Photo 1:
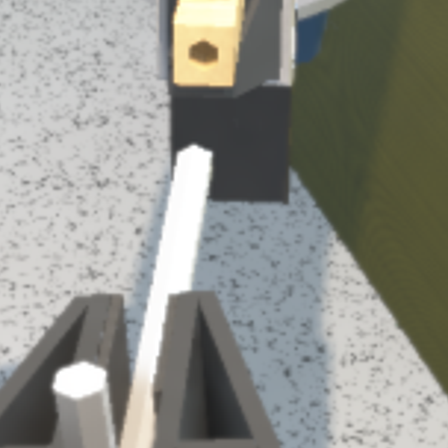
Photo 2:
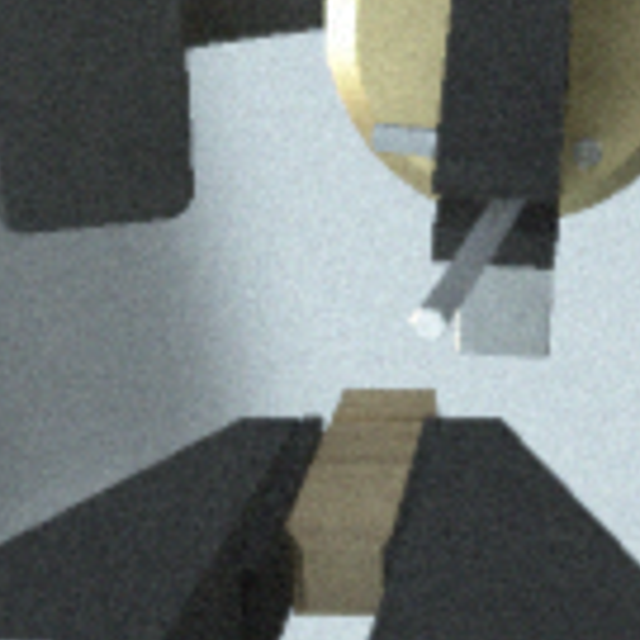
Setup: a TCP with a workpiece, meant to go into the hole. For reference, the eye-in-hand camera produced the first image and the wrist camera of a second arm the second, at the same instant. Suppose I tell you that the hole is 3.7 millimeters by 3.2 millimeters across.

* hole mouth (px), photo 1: (203, 55)
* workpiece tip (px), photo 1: (195, 160)
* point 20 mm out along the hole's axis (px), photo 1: (189, 133)
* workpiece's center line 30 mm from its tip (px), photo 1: (158, 357)
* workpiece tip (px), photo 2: (428, 325)
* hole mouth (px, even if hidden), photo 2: (392, 428)
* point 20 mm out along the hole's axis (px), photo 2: (421, 337)
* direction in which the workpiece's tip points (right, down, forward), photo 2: [-0.13, 0.45, -0.88]
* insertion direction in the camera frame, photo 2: [0.00, 0.43, -0.90]
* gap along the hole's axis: 0.0262 m
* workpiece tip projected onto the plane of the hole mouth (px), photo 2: (391, 441)
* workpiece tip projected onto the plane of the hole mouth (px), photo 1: (213, 55)
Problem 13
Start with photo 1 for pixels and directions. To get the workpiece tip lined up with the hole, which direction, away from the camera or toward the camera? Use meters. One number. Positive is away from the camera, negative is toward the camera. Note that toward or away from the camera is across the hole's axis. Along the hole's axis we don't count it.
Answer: +0.0003
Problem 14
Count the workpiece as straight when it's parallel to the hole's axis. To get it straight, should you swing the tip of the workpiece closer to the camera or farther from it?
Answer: farther
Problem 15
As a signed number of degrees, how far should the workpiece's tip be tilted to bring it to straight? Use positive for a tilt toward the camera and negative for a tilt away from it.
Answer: -7.5°
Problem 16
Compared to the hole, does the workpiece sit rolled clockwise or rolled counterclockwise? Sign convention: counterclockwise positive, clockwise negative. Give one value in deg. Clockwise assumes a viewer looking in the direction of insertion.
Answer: +4.1
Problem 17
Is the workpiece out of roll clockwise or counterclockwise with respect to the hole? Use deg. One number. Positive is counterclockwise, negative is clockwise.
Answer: +4.1
